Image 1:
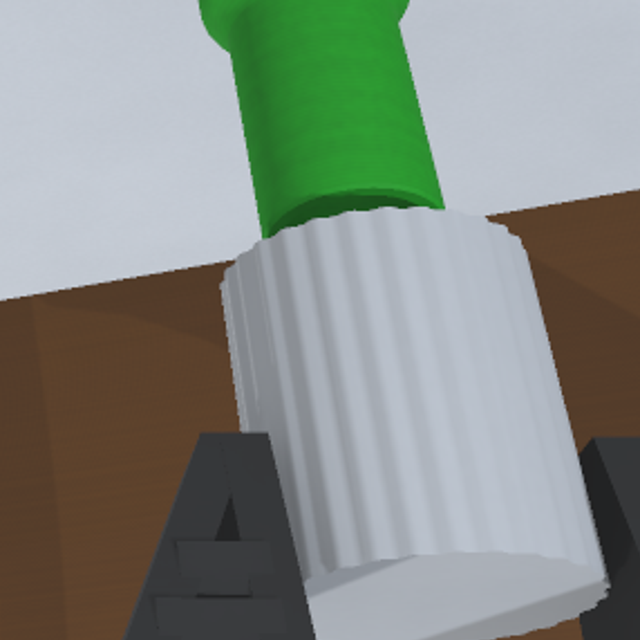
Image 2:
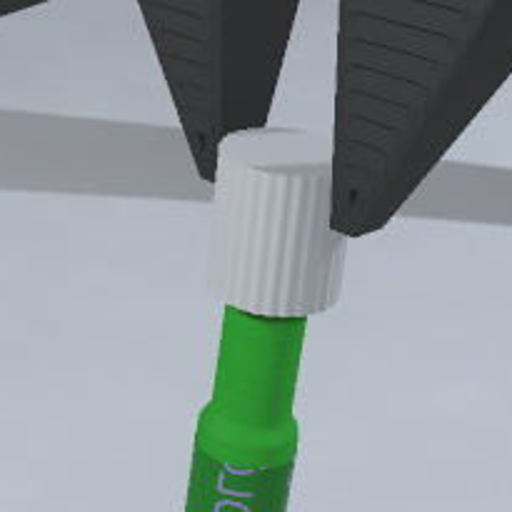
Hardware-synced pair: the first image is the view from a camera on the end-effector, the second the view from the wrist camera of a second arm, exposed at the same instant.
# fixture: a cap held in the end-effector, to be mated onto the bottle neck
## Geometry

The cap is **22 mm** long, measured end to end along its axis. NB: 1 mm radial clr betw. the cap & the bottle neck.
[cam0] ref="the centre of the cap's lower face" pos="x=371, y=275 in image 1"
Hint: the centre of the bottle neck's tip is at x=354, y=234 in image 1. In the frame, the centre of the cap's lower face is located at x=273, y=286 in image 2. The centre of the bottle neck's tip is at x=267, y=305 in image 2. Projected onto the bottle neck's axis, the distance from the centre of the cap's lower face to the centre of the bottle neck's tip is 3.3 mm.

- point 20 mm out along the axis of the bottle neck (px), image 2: x=286, y=180

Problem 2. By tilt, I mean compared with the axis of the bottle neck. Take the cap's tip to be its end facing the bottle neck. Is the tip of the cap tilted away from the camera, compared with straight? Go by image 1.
No

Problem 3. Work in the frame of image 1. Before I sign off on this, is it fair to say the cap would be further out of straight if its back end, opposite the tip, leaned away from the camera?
Yes

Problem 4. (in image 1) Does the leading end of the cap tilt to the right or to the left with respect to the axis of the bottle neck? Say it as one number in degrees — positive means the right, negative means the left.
1
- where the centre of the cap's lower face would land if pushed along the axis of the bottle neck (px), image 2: x=270, y=306
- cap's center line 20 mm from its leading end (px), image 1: x=429, y=574
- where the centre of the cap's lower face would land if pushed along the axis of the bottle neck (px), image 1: x=361, y=233
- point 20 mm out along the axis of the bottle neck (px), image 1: x=414, y=515
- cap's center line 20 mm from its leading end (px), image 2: x=287, y=162
